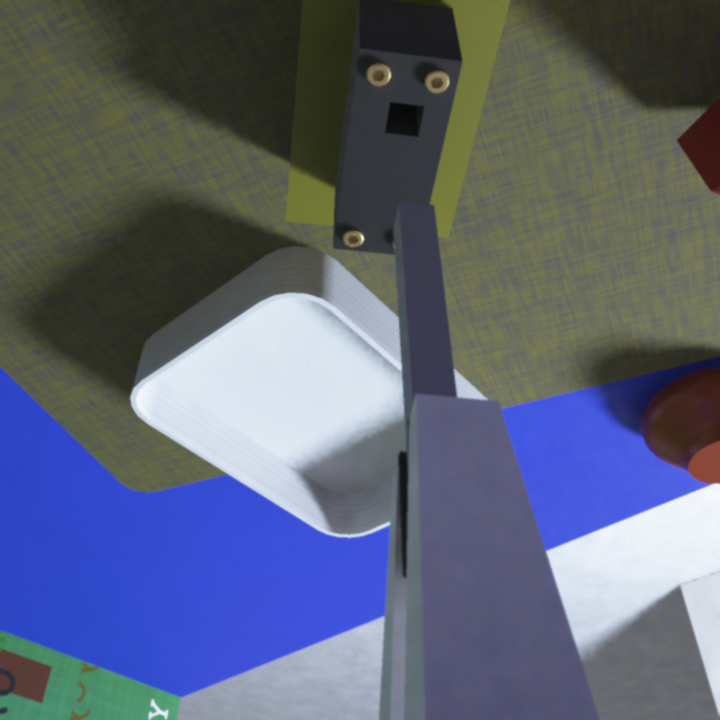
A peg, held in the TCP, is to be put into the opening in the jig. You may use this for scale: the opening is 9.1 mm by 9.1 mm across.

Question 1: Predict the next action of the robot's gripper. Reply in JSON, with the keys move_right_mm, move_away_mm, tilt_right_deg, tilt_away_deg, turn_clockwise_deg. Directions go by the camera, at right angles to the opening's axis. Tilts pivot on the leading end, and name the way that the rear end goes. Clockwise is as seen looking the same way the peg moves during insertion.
{"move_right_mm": -0.4, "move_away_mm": -0.1, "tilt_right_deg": 0, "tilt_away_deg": 0, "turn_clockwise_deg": 0}

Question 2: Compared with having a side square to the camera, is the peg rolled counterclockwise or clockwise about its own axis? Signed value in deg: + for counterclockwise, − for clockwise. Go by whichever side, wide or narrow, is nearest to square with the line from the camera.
-14.3

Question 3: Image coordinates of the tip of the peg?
(413, 217)

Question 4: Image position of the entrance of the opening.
(404, 119)

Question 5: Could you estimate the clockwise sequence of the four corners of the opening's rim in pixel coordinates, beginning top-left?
(390, 101), (424, 106), (418, 137), (384, 133)

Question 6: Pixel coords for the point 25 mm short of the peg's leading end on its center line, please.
(420, 291)

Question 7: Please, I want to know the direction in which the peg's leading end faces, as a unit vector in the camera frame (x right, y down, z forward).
[-0.01, -0.72, 0.69]

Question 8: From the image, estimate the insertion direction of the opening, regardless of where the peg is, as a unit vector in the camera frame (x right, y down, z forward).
[0.00, -0.72, 0.69]

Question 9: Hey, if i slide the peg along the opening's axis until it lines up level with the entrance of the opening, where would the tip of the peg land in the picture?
(406, 119)

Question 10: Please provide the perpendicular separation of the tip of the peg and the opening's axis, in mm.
0.4
